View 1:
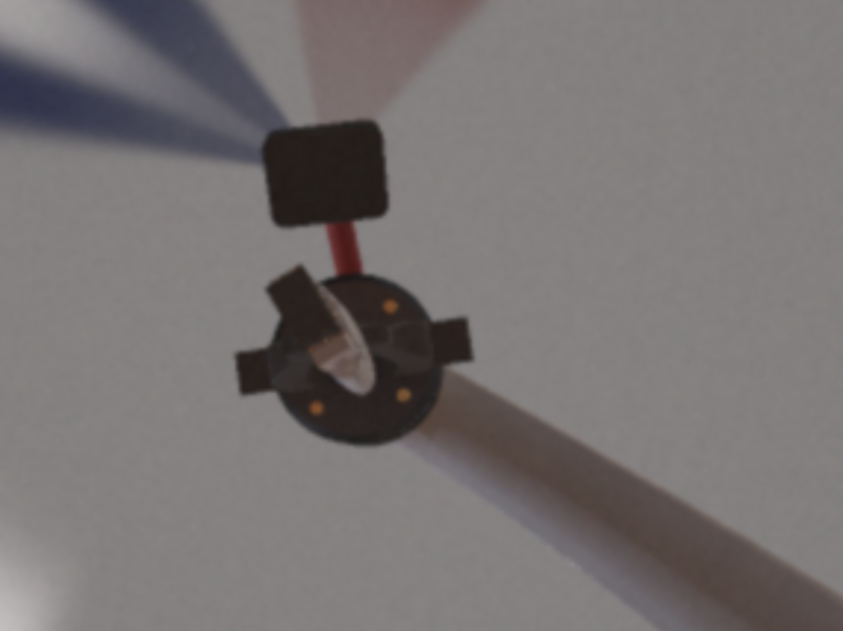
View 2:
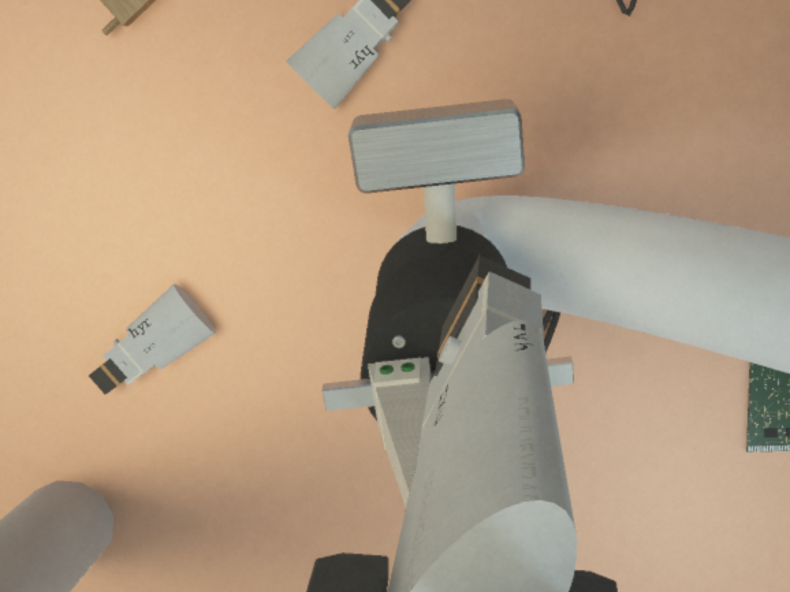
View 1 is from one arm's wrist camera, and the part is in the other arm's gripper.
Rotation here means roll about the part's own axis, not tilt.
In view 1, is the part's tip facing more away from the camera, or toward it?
toward
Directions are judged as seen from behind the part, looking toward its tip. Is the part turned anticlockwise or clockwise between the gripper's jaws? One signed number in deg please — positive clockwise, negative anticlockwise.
22
